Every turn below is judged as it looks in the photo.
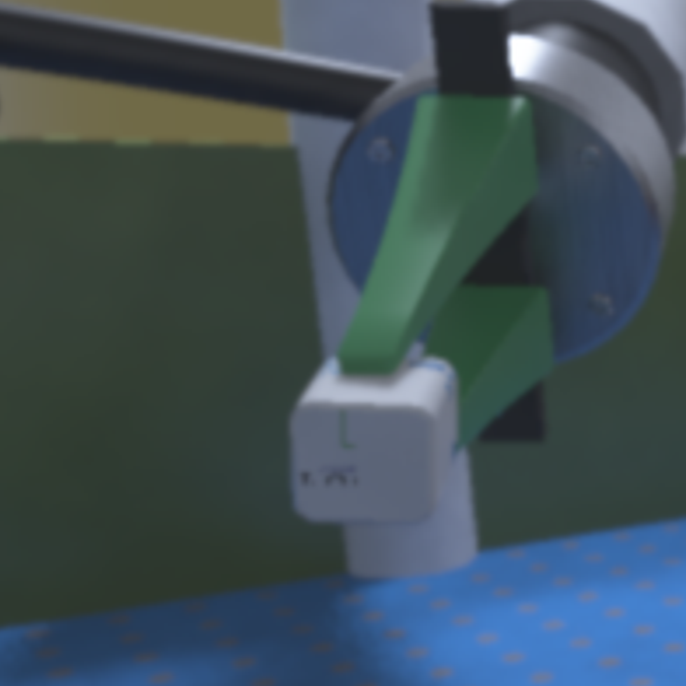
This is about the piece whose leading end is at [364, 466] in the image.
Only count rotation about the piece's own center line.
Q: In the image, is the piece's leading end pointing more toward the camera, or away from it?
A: Toward
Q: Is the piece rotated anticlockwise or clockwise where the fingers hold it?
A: Clockwise
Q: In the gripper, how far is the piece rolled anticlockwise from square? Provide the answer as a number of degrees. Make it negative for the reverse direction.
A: -5
